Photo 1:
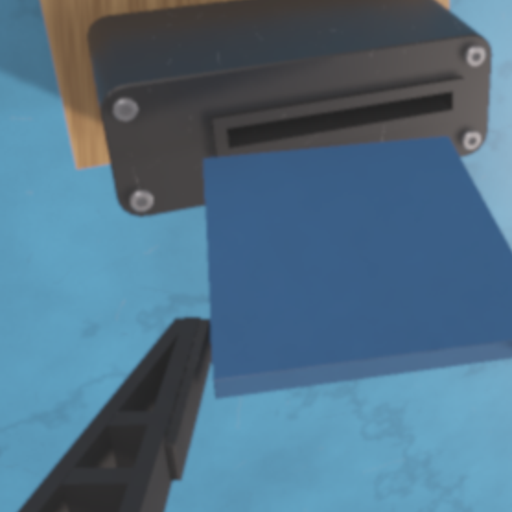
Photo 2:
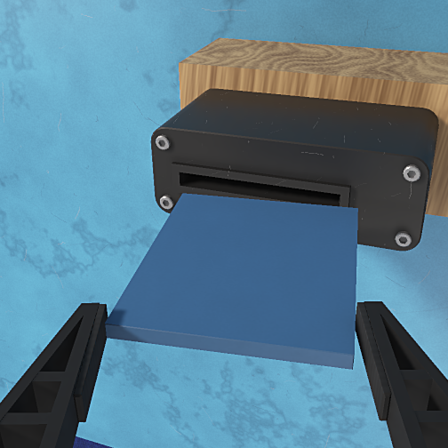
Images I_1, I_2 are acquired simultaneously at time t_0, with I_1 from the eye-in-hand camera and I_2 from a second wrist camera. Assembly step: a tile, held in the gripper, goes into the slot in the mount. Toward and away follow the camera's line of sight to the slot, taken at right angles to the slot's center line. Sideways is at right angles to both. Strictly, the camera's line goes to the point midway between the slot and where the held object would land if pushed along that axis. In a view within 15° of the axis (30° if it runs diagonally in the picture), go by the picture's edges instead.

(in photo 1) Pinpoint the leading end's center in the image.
[328, 154]
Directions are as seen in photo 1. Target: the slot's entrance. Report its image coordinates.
[344, 118]
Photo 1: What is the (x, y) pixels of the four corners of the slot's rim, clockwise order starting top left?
[226, 128], [453, 91], [452, 110], [228, 148]
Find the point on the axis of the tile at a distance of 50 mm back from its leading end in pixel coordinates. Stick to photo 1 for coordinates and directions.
[367, 285]
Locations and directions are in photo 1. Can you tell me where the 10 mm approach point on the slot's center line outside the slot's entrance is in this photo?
[357, 136]
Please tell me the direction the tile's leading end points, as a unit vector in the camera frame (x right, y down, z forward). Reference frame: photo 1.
[-0.19, -0.50, 0.84]
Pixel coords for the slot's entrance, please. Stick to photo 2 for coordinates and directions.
[256, 189]
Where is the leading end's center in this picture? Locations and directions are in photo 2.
[268, 206]
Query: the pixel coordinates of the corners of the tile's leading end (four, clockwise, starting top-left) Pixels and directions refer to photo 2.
[182, 192], [358, 207], [356, 219], [183, 204]
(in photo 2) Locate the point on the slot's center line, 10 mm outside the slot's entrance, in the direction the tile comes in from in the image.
[247, 202]
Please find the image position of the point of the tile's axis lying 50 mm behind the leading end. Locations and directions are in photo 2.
[241, 292]
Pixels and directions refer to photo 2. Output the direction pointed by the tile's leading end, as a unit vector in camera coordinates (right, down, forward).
[0.19, -0.43, 0.88]
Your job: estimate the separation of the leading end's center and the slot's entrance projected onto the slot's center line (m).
0.0134 m
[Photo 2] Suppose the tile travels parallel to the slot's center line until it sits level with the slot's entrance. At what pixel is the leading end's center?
[279, 189]
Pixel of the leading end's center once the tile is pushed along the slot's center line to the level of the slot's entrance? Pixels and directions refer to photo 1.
[312, 130]
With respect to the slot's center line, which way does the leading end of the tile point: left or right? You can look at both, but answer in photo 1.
Right
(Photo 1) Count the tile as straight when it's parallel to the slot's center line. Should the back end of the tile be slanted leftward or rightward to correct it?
It should be slanted rightward.
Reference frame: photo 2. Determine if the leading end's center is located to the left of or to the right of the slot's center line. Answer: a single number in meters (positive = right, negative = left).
0.0063
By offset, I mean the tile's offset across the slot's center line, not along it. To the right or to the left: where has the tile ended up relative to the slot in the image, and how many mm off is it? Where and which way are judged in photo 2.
To the right, 6.3 mm
